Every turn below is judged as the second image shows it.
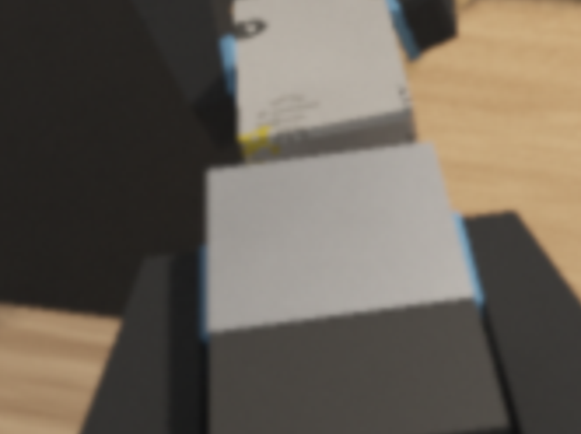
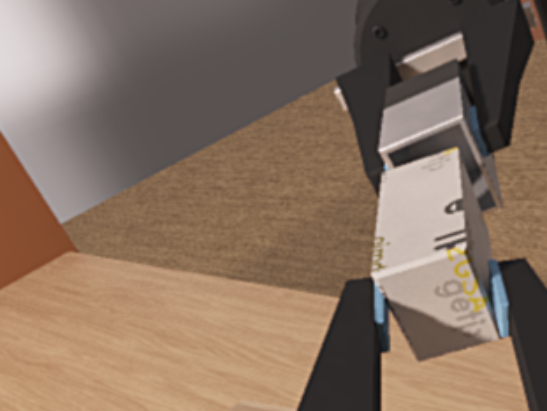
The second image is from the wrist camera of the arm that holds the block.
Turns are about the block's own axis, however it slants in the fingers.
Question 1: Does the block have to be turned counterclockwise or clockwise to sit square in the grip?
Clockwise

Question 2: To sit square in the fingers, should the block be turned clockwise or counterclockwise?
Clockwise
